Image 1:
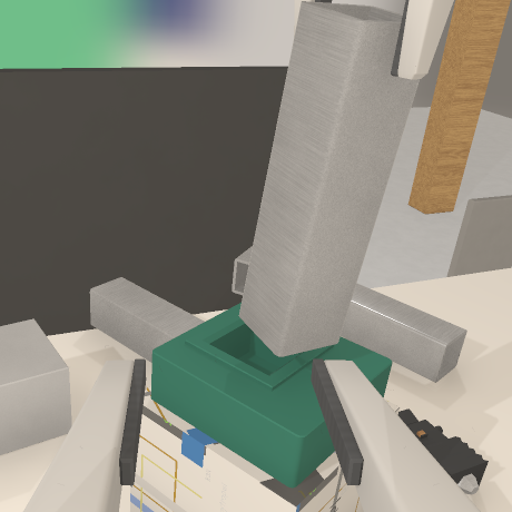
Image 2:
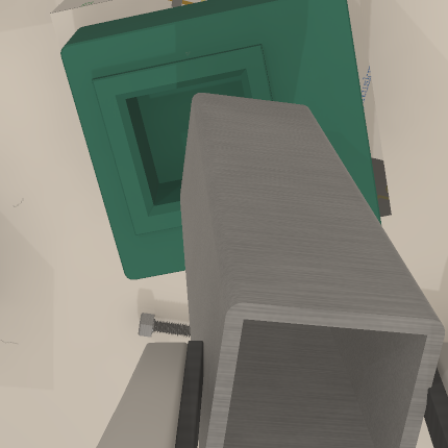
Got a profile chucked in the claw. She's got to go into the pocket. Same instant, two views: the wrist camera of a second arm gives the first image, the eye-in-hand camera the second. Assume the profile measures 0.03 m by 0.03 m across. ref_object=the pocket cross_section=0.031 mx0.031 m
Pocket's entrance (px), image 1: (260, 341)
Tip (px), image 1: (287, 328)
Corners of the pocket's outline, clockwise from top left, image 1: (208, 340), (253, 314), (311, 342), (268, 371)
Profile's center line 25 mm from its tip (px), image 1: (301, 274)
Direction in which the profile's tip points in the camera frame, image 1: [-0.12, 0.83, 0.54]
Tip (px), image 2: (244, 156)
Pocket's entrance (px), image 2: (195, 145)
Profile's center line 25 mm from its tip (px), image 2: (254, 188)
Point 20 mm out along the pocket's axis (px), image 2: (191, 170)
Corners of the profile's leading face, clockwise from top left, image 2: (192, 91), (311, 105), (292, 217), (179, 205)
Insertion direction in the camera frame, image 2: [0.00, -0.43, 0.90]
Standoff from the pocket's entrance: 13.0 mm
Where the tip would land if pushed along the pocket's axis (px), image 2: (244, 140)
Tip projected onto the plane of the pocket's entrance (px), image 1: (283, 355)
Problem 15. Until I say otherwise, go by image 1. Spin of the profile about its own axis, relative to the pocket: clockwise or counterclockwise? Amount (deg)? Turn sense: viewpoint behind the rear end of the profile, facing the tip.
20° clockwise
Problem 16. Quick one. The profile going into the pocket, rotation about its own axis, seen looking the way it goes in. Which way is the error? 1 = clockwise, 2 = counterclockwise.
1
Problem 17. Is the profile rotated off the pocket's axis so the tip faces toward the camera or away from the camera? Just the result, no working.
Away
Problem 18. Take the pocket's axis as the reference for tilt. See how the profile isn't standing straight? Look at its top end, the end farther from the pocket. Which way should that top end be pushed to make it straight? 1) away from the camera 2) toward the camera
1
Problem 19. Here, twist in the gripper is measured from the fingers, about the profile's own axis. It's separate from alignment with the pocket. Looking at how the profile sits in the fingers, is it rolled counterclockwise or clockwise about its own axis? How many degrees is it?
8° clockwise
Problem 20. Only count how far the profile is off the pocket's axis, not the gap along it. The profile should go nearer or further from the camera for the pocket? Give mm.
Further, 8.1 mm.
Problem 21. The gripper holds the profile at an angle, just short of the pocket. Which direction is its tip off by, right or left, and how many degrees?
Left, 5 degrees
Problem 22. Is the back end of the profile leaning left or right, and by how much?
Right, 5°
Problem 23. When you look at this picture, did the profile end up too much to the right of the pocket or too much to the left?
right
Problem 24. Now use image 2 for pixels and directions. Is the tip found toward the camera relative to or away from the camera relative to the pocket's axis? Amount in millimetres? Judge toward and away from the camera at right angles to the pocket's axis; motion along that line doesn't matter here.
2.3 mm toward
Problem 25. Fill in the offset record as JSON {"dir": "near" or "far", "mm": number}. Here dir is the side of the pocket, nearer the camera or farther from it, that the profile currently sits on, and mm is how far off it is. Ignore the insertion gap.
{"dir": "near", "mm": 2.3}
